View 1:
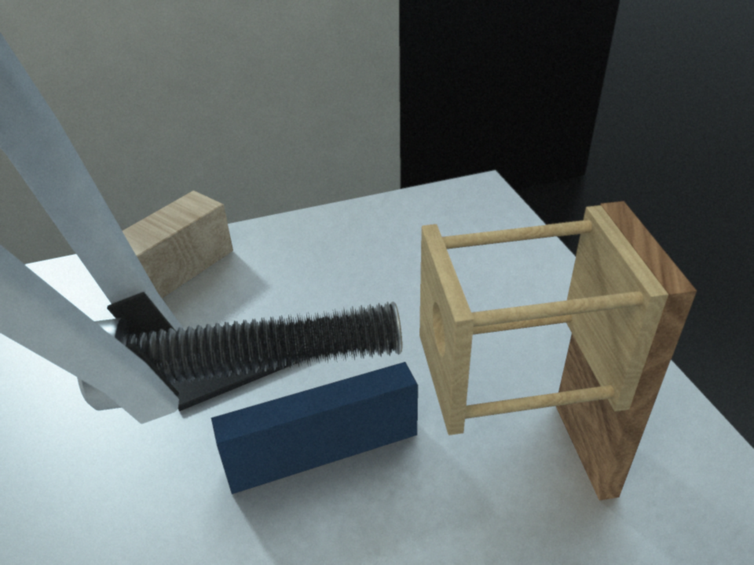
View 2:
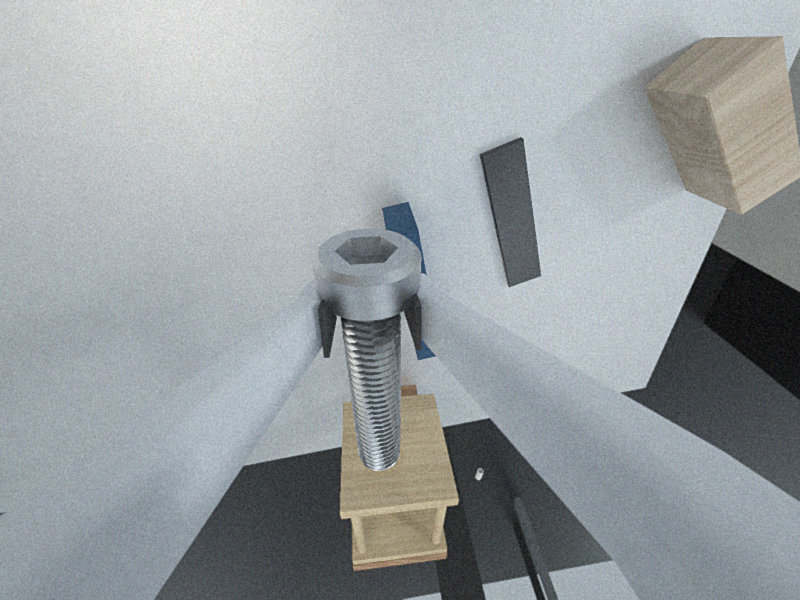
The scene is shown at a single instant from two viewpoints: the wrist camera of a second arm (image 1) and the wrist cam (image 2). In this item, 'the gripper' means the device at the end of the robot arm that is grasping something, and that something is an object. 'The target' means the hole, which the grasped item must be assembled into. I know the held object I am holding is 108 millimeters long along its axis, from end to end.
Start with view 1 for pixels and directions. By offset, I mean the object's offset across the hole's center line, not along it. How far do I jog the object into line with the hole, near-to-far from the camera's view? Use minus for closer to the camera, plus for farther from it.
+4.6 mm

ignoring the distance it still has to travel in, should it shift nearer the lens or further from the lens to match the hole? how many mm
further from the lens, 4.6 mm
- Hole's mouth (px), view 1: [438, 329]
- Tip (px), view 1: [398, 327]
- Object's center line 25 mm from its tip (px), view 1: [329, 336]
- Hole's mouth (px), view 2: [383, 457]
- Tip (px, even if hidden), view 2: [379, 451]
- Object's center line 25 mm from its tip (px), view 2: [377, 420]
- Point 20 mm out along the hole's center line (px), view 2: [381, 435]
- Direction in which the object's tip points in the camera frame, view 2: [0.00, 0.80, 0.60]
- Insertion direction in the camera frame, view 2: [0.01, 0.80, 0.60]
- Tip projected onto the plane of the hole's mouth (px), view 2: [380, 467]
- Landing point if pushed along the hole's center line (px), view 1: [439, 322]

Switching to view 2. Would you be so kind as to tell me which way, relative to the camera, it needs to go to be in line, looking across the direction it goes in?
Away from the camera

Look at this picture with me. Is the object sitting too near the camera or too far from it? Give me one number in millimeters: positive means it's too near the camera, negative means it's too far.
+5.1 mm

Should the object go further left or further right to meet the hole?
right
